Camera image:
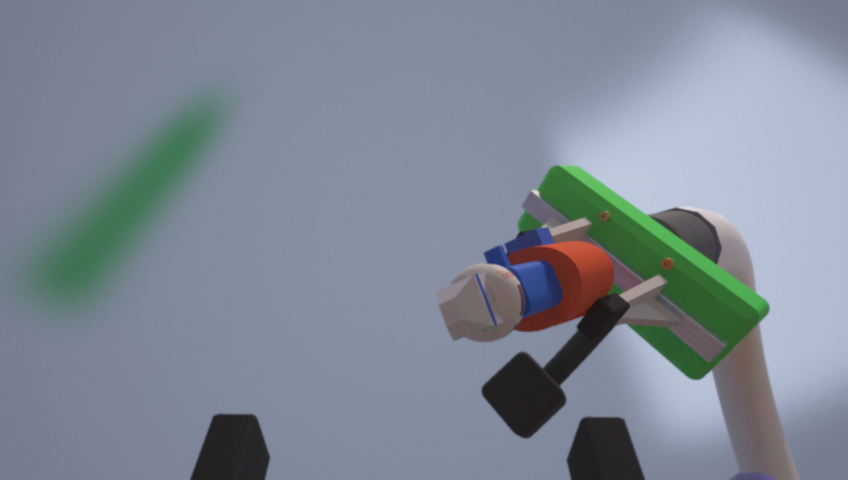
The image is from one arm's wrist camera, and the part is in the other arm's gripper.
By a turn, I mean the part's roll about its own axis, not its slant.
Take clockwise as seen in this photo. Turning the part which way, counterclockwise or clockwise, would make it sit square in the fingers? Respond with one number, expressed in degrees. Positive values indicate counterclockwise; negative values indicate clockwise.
29

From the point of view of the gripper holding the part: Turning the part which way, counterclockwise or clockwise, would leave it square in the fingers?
Clockwise
